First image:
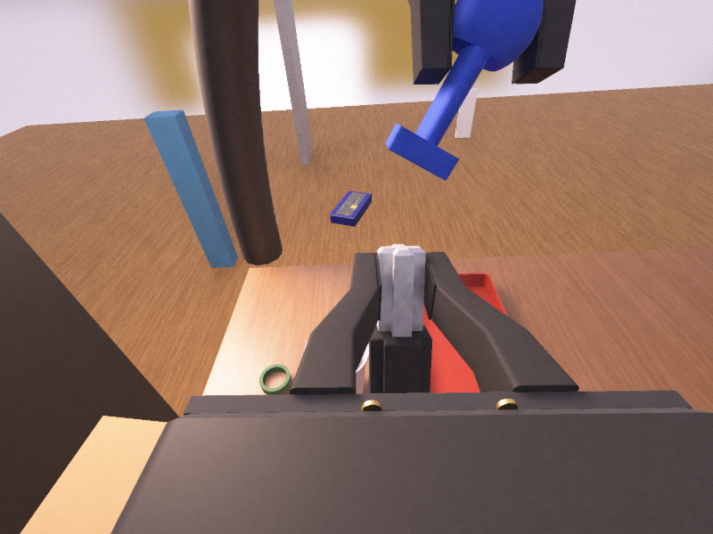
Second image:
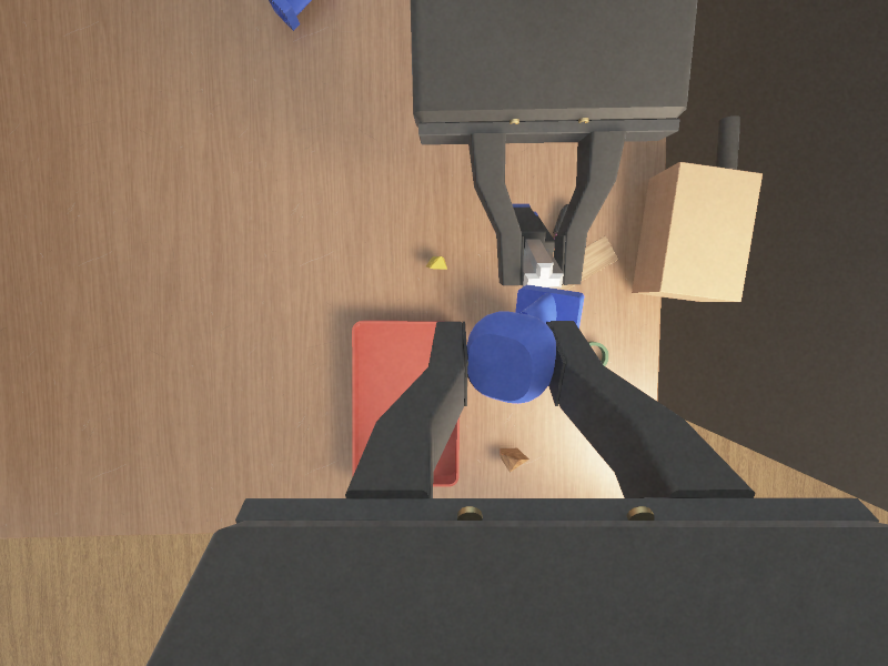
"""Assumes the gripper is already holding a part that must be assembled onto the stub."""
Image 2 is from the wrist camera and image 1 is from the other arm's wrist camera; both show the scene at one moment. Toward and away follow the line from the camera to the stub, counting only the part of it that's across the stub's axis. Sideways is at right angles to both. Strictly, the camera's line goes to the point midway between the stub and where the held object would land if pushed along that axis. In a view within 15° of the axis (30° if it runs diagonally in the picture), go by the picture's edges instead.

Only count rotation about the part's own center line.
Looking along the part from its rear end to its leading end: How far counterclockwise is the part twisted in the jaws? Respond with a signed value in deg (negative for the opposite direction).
-3.3

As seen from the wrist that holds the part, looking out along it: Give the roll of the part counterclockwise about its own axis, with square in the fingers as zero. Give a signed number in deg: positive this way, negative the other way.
-3.3

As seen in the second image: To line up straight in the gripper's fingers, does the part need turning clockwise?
no
